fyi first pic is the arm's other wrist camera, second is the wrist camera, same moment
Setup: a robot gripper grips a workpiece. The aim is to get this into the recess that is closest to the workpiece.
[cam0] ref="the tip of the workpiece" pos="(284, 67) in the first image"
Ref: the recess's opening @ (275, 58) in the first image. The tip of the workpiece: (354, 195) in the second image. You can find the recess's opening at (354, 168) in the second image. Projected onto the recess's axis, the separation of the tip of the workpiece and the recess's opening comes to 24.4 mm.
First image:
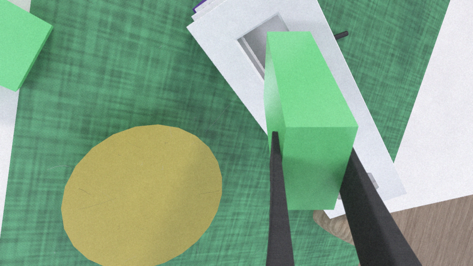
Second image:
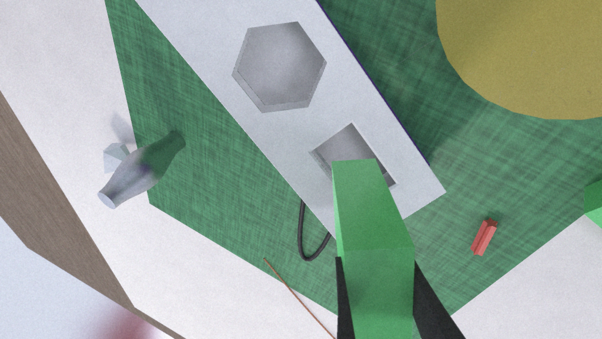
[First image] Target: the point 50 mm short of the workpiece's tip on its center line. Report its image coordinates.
(298, 118)
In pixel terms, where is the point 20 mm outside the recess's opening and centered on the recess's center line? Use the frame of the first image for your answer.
(277, 73)
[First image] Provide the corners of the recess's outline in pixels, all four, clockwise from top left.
(236, 40), (277, 14), (311, 76), (273, 95)
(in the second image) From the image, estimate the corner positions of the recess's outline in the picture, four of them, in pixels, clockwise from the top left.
(311, 152), (351, 122), (396, 184), (356, 210)
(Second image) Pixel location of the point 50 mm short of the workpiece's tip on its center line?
(366, 246)
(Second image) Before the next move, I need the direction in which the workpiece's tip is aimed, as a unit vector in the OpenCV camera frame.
[0.03, -0.37, 0.93]
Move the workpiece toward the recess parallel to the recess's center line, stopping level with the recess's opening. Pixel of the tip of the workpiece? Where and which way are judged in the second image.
(349, 178)
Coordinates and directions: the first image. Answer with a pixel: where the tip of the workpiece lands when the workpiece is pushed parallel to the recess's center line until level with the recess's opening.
(281, 49)
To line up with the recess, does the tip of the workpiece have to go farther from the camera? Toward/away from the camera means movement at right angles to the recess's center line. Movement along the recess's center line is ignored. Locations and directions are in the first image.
yes
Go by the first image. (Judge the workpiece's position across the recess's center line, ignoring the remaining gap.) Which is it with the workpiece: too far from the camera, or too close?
Too close to the camera, 5 mm.
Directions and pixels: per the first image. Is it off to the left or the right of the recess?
right
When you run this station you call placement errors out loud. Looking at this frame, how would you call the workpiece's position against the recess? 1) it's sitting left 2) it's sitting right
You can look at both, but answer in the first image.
2
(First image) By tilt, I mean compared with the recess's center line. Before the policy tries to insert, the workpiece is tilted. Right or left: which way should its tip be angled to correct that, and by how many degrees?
Right, 2 degrees
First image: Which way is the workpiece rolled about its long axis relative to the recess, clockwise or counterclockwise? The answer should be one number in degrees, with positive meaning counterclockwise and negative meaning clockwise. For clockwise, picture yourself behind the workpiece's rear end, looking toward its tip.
-33
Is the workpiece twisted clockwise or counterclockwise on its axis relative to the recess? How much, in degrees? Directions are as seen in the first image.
clockwise, 33°
